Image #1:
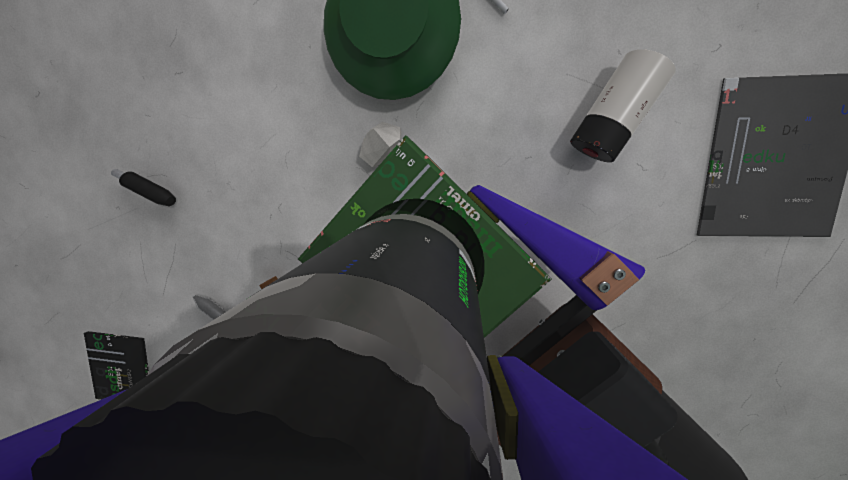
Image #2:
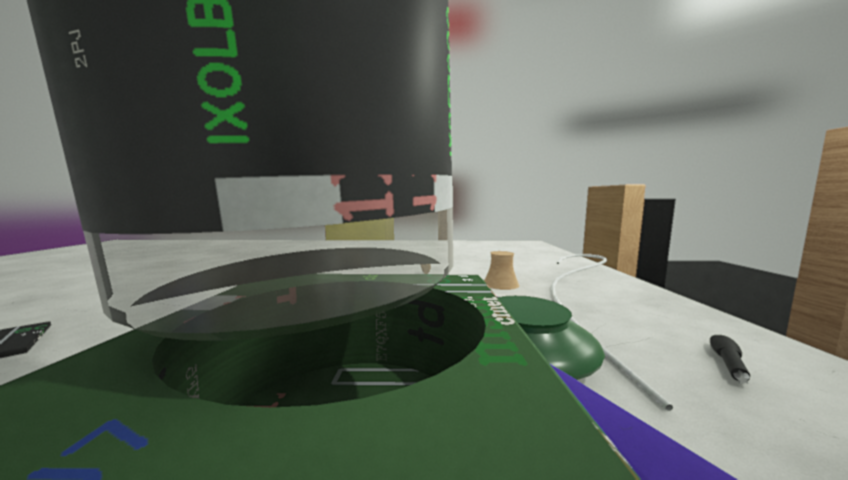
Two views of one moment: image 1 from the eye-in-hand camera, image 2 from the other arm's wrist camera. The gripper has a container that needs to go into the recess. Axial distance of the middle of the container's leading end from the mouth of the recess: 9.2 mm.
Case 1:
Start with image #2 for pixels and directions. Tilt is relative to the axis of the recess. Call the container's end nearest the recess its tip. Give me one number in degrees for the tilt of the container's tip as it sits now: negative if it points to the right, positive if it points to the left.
-3°

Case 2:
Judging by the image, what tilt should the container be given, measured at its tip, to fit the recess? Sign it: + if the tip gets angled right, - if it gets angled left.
-3°

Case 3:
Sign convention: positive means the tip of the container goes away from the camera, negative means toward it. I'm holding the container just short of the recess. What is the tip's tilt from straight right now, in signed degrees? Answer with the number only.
3

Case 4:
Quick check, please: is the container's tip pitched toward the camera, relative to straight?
No

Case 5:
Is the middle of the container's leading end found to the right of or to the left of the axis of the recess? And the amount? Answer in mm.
6.0 mm left

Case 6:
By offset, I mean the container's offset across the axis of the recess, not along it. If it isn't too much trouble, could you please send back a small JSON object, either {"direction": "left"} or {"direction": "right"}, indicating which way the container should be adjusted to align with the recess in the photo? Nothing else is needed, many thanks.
{"direction": "right"}
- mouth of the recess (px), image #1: (416, 266)
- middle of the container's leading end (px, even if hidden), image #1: (404, 282)
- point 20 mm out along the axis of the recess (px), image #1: (408, 279)
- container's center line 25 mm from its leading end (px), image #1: (392, 309)
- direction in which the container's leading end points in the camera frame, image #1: [0.11, -0.25, 0.96]
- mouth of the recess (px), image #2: (341, 315)
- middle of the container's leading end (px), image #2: (310, 274)
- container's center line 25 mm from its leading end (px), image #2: (296, 150)
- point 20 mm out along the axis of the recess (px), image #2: (338, 222)
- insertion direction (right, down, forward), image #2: [0.00, 0.99, 0.12]
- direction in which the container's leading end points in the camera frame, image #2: [0.04, 0.98, 0.18]
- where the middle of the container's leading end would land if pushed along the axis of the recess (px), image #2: (312, 316)
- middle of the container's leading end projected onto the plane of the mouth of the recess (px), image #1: (408, 276)
